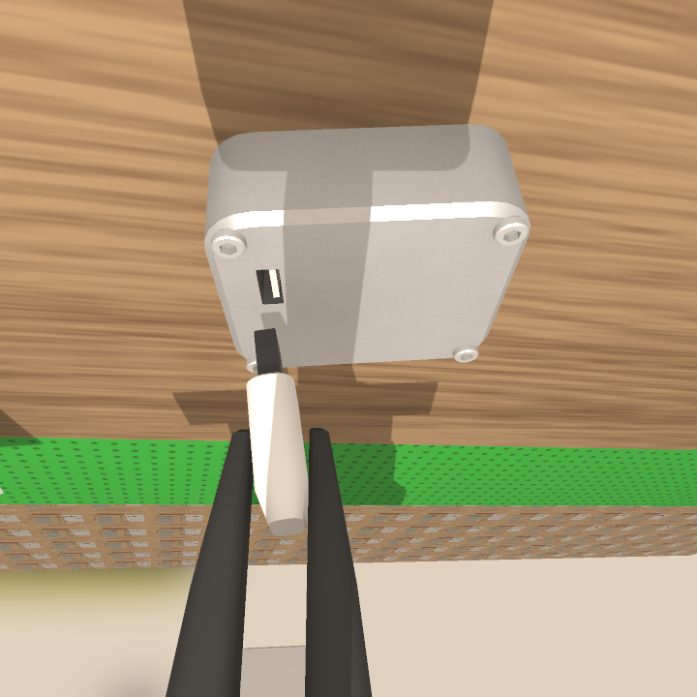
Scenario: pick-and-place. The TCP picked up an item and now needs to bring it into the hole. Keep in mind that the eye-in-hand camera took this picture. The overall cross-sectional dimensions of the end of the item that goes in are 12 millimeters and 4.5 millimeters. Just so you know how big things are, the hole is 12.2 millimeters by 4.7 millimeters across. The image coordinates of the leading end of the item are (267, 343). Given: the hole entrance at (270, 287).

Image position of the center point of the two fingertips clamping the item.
(282, 433)
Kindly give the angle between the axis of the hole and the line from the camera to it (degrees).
54 degrees
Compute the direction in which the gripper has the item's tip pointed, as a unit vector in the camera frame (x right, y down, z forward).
[-0.16, -0.85, 0.50]
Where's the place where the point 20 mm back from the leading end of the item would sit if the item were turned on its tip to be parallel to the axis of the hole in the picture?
(267, 429)
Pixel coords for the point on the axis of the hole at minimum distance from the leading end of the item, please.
(270, 323)
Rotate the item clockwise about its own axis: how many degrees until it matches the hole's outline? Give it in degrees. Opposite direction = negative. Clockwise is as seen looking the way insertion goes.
1
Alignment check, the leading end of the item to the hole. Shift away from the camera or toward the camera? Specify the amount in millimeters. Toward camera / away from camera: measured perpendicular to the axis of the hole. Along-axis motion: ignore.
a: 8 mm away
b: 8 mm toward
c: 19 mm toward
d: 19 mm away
b
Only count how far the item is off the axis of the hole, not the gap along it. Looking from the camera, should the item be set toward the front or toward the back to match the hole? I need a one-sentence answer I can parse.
It should be set toward the front.
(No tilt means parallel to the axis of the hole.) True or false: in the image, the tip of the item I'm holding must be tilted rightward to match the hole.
True
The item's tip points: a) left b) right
a
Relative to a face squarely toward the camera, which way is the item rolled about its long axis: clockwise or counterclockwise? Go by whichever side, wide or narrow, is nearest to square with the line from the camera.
Counterclockwise
